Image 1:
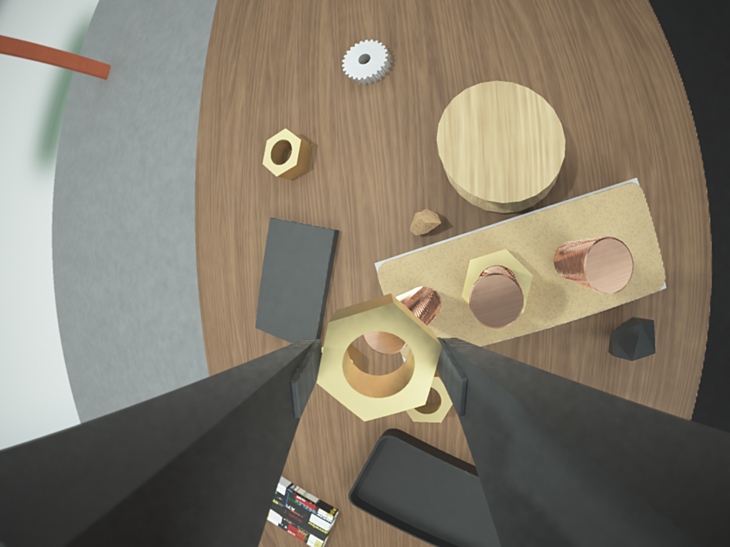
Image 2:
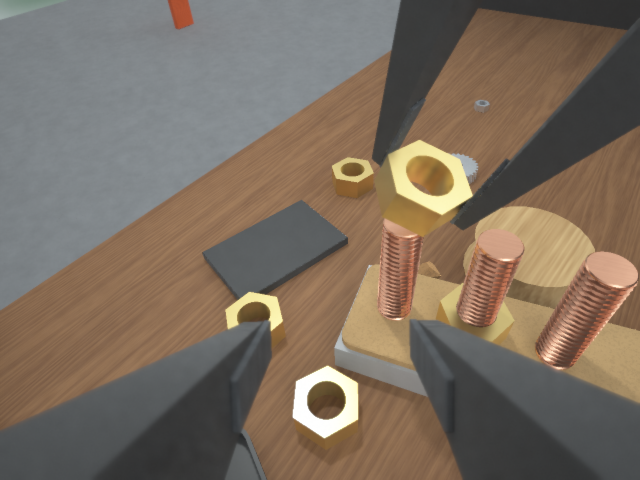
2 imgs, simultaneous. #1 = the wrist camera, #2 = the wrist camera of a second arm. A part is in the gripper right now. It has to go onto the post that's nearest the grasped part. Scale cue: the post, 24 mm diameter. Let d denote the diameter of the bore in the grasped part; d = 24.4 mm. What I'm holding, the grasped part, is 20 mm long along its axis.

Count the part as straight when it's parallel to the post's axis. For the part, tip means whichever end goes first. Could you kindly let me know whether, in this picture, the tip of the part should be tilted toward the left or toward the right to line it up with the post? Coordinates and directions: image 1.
The tip should be tilted toward the right.
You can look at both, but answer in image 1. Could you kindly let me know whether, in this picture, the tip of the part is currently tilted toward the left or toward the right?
The tip is tilted toward the left.
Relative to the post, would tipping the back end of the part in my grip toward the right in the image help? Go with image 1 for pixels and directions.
No
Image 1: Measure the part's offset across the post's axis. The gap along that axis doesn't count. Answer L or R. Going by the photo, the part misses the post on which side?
R
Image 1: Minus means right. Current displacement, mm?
-4.1 mm
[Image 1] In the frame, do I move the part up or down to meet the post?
up
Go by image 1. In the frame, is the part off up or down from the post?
down
